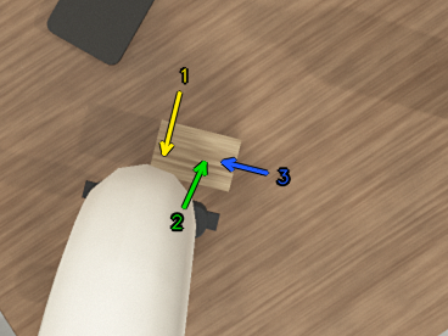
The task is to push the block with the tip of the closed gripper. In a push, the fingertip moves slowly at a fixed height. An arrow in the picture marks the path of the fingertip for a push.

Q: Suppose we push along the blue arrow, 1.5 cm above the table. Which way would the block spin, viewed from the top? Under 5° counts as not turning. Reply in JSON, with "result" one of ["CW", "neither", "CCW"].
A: {"result": "neither"}
